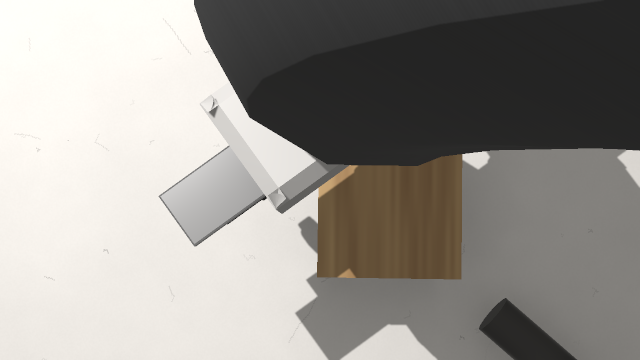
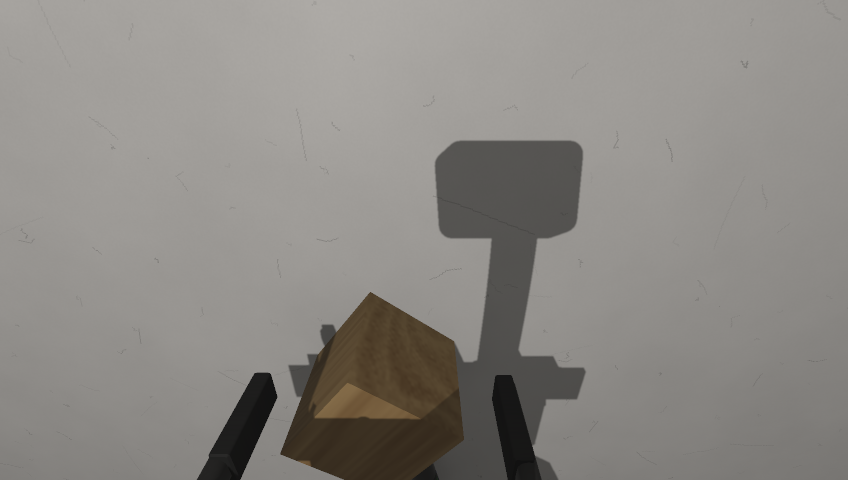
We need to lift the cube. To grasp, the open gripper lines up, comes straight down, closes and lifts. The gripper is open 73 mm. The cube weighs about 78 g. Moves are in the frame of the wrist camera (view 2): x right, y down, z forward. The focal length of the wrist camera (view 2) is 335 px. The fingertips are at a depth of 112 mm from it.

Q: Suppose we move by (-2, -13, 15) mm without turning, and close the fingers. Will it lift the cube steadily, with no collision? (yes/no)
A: no

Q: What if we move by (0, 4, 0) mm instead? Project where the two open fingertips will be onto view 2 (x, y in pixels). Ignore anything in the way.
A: (275, 397) and (493, 399)

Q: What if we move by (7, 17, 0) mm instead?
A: (294, 434) and (513, 436)
